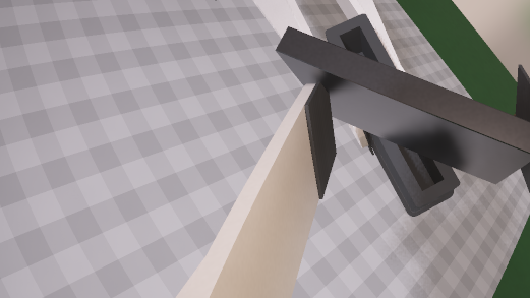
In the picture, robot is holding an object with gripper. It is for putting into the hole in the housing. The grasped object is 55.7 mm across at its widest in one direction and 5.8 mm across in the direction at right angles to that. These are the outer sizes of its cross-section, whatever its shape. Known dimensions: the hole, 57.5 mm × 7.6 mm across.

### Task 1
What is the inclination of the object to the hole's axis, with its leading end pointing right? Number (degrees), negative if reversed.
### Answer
5

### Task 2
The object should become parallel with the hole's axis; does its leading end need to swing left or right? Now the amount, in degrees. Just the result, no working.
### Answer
5 deg left

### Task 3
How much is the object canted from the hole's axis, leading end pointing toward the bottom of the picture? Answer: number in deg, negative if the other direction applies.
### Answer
-2

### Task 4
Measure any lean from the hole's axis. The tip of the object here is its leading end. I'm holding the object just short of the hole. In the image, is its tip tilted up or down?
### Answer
Up

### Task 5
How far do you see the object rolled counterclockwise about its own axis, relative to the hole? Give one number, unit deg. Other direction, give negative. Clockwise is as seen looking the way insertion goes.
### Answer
38

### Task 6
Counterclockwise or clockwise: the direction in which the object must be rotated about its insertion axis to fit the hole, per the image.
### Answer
clockwise

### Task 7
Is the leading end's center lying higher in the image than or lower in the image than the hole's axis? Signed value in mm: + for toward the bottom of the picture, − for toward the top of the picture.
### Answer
12.0

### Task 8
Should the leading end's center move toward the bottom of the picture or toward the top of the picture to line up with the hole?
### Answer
Up

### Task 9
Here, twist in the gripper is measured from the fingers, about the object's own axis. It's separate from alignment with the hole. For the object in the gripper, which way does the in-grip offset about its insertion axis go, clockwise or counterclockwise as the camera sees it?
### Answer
clockwise

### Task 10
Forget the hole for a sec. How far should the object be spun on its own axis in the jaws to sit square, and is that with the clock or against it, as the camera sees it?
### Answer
24 degrees against the clock
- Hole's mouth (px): (388, 104)
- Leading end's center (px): (413, 141)
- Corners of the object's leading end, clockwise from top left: (335, 98), (502, 166), (495, 184), (327, 114)
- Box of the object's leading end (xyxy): [327, 98, 502, 184]
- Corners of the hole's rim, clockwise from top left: (339, 35), (359, 26), (444, 179), (422, 191)
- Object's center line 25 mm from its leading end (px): (410, 122)
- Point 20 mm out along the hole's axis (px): (389, 82)
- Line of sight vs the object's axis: 11 deg
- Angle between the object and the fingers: 40 deg
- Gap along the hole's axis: 2.2 mm
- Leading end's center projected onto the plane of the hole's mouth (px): (413, 142)
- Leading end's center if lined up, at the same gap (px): (388, 102)
